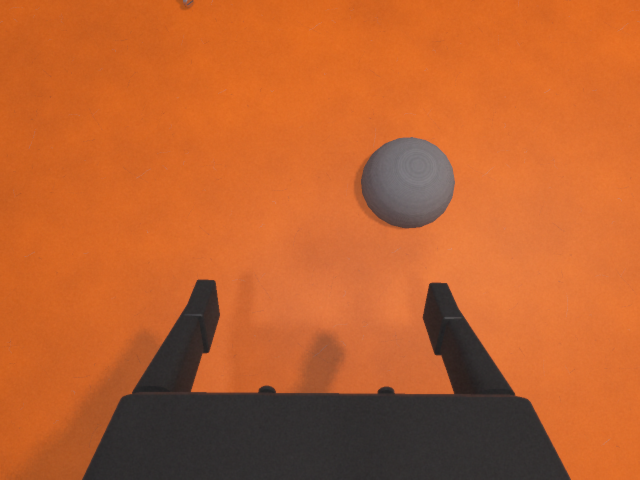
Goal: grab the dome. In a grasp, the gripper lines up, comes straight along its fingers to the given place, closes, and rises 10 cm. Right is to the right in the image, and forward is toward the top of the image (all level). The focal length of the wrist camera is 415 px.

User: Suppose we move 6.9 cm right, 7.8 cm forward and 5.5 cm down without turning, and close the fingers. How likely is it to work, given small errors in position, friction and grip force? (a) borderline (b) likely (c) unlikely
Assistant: a

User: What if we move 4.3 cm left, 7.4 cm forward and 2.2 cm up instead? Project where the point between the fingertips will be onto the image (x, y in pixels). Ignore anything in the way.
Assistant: [221, 116]

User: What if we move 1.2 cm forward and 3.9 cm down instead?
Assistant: [320, 284]

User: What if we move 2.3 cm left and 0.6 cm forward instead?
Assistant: [268, 285]

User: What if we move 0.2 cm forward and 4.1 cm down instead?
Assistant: [320, 303]
